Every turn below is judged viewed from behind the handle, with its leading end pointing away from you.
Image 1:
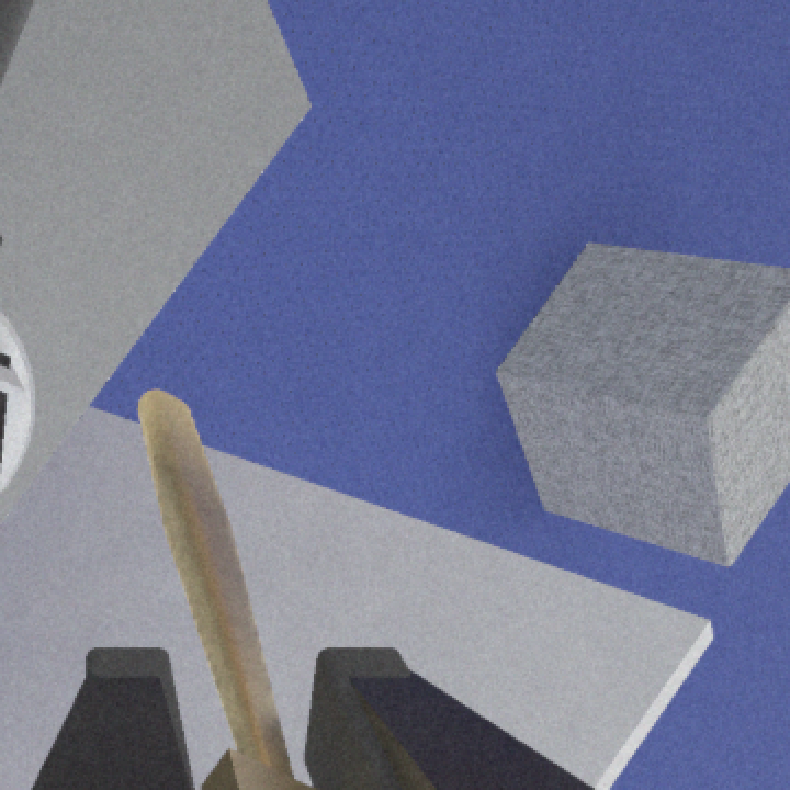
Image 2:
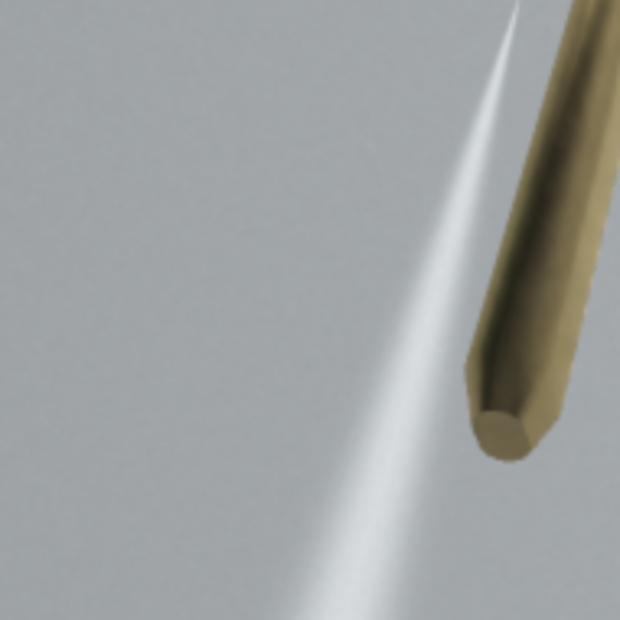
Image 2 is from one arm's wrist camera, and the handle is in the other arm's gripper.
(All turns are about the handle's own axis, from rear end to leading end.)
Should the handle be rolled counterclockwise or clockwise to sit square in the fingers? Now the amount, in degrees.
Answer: Counterclockwise, 28°
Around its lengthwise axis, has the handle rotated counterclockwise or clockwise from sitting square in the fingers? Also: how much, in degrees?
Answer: Clockwise, 28°
